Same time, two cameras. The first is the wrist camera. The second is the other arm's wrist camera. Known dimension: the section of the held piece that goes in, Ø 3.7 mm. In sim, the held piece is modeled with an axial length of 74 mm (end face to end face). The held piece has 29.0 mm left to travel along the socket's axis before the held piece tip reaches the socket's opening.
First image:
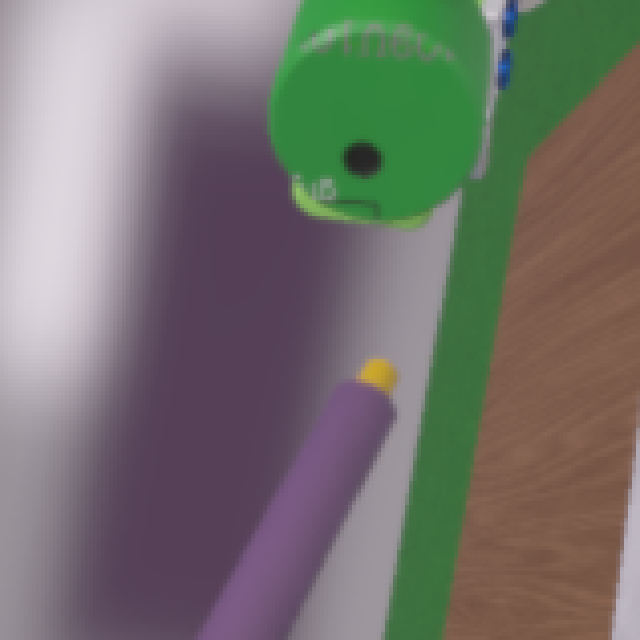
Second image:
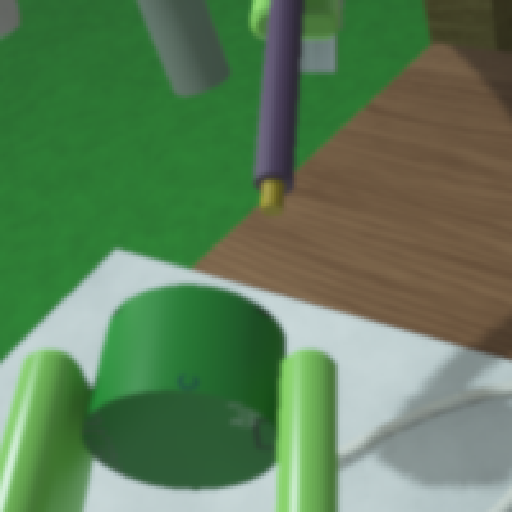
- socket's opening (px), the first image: (362,160)
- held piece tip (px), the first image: (382,372)
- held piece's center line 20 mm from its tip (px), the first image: (306,516)
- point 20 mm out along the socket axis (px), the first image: (338,272)
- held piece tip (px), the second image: (272,210)
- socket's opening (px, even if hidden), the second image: (224,332)
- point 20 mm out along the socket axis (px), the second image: (236,225)
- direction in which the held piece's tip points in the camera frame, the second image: [-0.03, 0.87, -0.49]
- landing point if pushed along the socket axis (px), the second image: (261,356)
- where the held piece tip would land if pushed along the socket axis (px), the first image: (410,200)
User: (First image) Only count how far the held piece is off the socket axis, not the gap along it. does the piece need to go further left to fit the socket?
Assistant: yes
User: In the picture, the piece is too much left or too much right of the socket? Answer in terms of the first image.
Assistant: Too much right
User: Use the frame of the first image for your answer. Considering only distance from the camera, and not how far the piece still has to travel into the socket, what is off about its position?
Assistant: It is too far from the camera
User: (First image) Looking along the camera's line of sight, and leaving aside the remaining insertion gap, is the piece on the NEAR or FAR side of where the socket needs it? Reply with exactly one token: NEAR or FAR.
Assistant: FAR
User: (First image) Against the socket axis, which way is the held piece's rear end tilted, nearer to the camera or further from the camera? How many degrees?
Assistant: 3 deg further
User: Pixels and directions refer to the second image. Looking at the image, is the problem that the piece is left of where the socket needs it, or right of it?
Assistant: It's right of it.
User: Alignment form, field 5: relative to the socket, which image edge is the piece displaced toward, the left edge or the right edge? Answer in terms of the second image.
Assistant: Right edge
